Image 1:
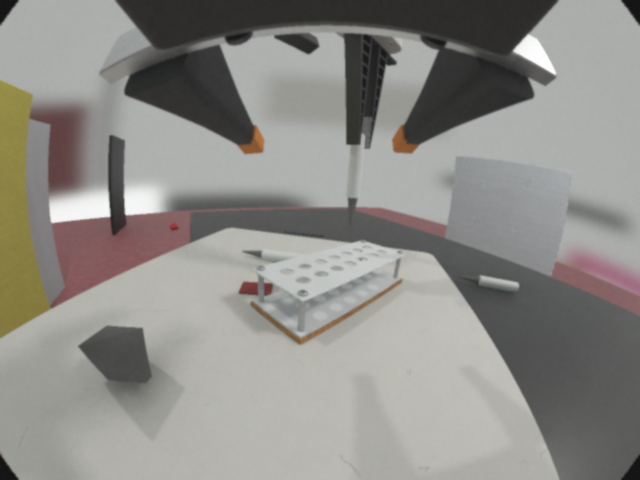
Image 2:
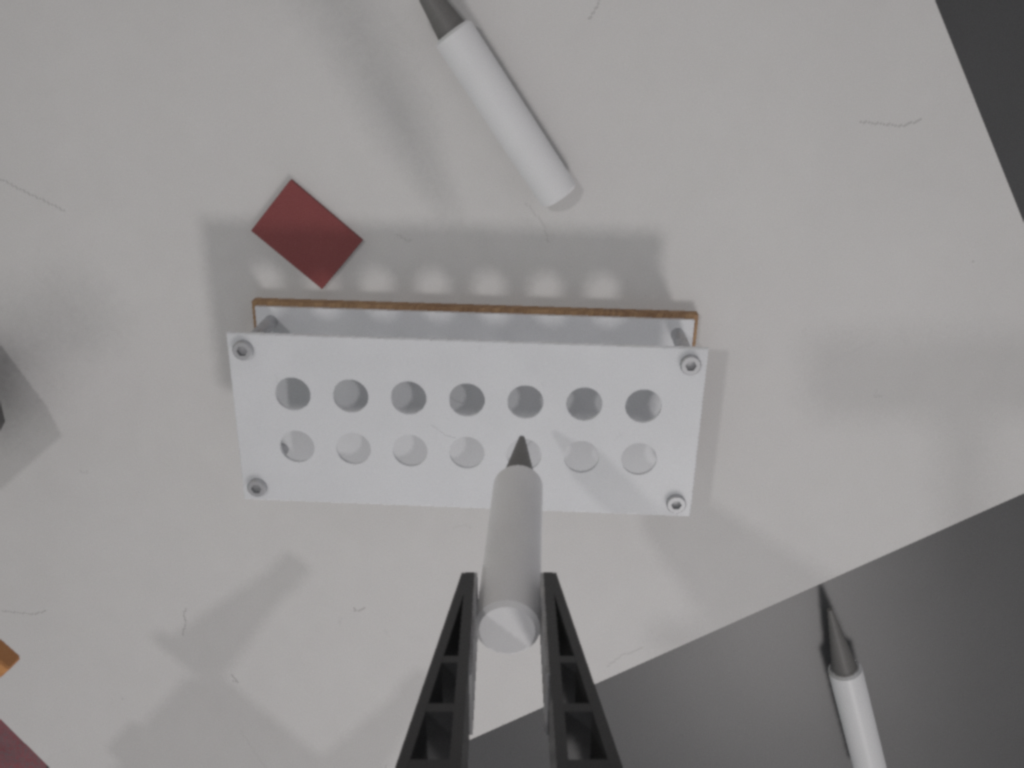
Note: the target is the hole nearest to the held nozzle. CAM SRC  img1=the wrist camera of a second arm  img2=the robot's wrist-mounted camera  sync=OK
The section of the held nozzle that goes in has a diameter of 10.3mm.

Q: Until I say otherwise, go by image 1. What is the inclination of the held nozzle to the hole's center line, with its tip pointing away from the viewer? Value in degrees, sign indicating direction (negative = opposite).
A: 0.0

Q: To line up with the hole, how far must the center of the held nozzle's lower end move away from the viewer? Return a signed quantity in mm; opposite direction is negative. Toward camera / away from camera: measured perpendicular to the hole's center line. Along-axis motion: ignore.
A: 0.5

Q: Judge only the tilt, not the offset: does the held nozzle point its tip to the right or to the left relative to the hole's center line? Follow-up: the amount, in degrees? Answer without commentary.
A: right, 0.1°
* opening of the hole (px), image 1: (346,253)
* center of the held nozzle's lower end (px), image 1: (349,227)
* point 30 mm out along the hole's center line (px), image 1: (349,225)
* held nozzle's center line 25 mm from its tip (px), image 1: (352,202)
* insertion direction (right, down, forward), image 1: [-0.08, 0.96, 0.27]
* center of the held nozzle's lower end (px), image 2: (521,438)
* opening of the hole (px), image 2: (525,402)
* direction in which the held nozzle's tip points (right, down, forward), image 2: [0.05, -0.38, 0.93]
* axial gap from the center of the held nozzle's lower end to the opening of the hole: 27.8 mm
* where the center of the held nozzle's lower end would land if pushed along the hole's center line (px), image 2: (524,403)
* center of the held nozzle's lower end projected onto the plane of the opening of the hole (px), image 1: (346,253)

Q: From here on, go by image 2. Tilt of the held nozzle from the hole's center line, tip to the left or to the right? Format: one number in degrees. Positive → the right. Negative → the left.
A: 0.1
